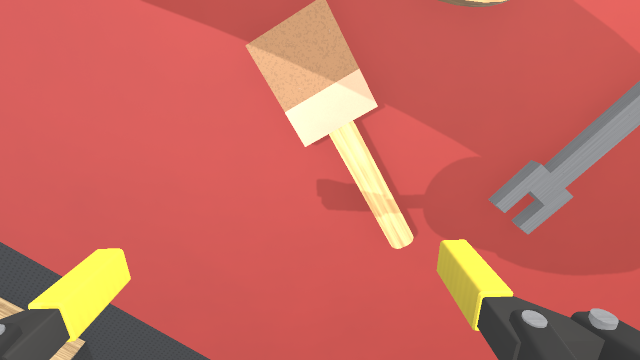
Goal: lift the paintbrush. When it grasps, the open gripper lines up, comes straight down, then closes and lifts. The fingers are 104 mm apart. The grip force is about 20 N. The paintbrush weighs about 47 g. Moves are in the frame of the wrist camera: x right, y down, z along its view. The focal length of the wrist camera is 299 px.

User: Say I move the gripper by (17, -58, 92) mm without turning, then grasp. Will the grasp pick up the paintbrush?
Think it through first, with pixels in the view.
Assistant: Open fingertips: (246, 133) and (408, 129)
Their height above the table: 17 mm
Way in: clear.
Between the pads: nothing. They close 4 mm short of it.
Answer: No.

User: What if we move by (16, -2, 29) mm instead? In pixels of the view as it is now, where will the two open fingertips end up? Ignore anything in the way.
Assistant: (207, 239) and (447, 233)

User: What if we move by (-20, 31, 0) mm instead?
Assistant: (69, 355) and (379, 347)

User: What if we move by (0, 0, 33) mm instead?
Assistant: (175, 243) and (409, 237)

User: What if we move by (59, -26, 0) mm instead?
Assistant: (303, 185) and (612, 177)

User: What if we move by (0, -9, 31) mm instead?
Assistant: (173, 223) and (409, 217)

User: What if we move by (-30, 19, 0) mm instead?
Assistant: (40, 321) and (348, 313)

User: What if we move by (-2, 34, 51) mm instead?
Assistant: (189, 302) and (394, 297)
